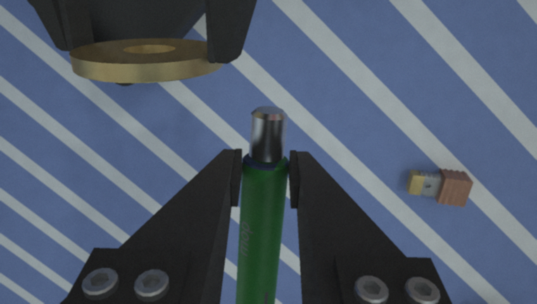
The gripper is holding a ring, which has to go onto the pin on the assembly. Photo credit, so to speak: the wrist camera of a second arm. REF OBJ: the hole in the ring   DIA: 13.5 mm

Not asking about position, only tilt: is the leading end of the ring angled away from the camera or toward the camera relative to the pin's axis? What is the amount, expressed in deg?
Away, 1 degree
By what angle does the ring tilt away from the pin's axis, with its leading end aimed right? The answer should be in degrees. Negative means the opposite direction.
3
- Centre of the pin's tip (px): [269, 110]
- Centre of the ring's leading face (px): [151, 65]
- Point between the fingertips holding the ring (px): [146, 54]
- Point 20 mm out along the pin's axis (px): [275, 42]
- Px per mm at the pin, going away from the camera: 1.1
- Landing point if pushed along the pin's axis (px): [153, 106]
